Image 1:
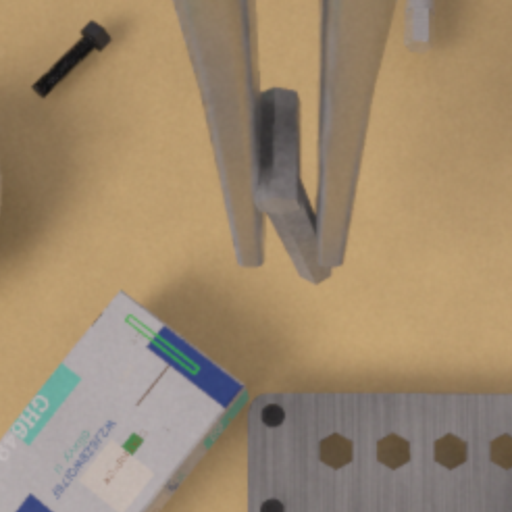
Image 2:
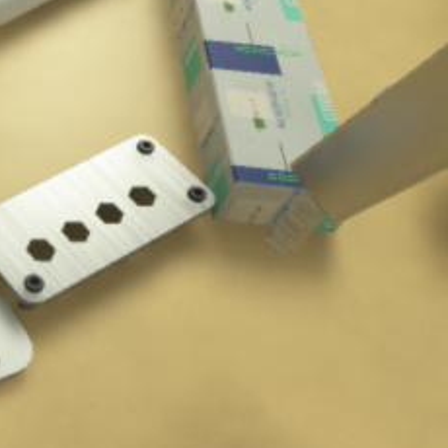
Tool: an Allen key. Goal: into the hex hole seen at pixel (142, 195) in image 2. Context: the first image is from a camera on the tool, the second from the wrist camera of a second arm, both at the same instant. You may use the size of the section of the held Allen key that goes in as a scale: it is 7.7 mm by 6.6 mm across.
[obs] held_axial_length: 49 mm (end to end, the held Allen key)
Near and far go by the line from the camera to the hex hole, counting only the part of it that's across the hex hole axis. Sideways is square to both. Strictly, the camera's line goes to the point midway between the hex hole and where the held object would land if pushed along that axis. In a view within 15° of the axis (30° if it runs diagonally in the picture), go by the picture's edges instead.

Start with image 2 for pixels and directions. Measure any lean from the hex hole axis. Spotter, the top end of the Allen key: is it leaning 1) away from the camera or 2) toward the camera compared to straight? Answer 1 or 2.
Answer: 1

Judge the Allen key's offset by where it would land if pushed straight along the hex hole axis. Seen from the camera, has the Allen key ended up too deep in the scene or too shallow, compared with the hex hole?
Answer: Too shallow

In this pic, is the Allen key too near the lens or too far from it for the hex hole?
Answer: Too near

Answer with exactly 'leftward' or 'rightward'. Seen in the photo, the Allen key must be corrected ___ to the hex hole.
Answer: leftward
